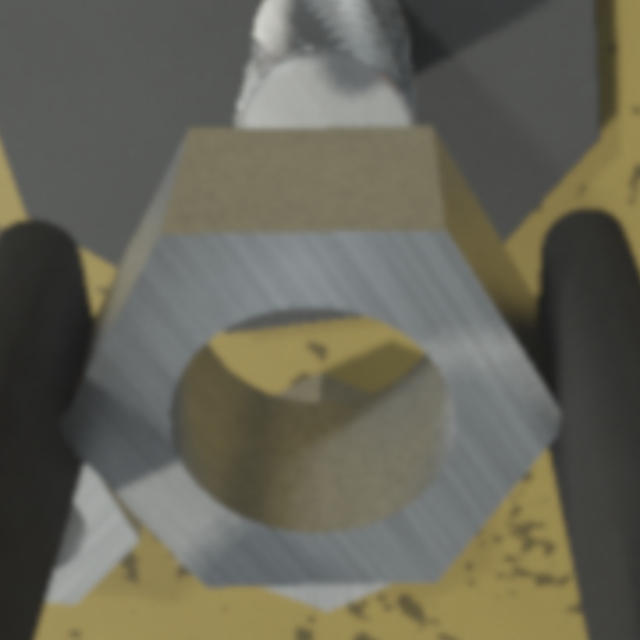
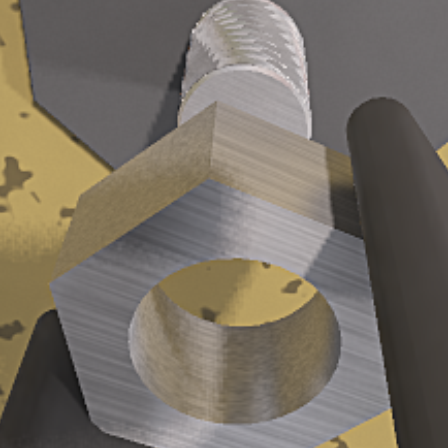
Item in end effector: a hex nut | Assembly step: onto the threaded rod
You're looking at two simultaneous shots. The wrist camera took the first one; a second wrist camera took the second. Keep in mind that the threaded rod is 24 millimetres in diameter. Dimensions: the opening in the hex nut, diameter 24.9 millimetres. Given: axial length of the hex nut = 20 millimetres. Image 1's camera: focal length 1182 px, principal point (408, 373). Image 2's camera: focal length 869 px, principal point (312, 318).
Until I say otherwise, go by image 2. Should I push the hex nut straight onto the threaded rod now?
Yes. It's lined up and straight, so slide it straight on.
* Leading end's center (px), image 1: (319, 304)
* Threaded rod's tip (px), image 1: (327, 143)
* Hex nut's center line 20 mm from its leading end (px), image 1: (313, 425)
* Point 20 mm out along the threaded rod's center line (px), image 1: (323, 215)
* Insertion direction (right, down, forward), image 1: [-0.04, -0.57, 0.82]
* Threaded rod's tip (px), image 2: (244, 131)
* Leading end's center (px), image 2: (239, 253)
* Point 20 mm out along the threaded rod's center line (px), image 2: (242, 186)
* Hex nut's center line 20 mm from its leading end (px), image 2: (236, 345)
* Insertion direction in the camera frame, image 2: [-0.05, -0.60, 0.80]
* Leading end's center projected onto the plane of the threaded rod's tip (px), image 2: (244, 131)
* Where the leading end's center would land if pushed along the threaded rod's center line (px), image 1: (326, 143)
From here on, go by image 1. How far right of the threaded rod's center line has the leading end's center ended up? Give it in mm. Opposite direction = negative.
0.0
